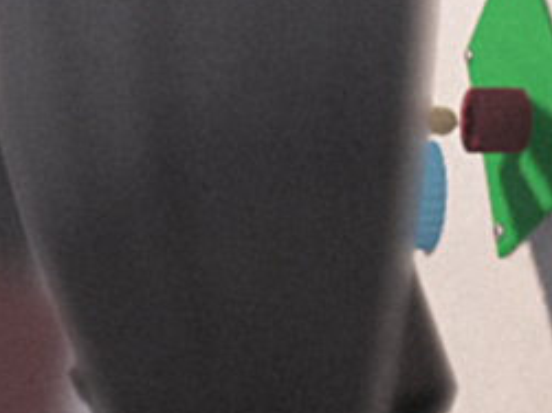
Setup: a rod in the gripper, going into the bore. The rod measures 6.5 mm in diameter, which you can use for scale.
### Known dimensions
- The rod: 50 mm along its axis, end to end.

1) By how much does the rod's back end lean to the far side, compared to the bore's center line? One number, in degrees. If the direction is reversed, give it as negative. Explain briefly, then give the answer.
If it were straight, the rod would be seen about 73° from end-on
It's seen about 61° from end-on
Its back end leans 73 - 61 = 12° to the near side, so its tip points to the far side
Answer: -12
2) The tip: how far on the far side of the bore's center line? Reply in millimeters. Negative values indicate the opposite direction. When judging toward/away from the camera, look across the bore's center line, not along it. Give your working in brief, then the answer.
Tip at (455, 122), bore at (468, 120)
Gap along the axis ≈ 3.0 mm
Pushed straight in, it lands at (468, 122)
Its miss has a component of 0.1 px to the near side
Scale that way ≈ 1.4 px/mm
Offset = 0.1 / 1.4 = 0.1 mm
Answer: -0.1
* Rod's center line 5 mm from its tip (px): (435, 120)
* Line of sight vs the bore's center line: 72°
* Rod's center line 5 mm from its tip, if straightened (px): (433, 122)
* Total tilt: 13°
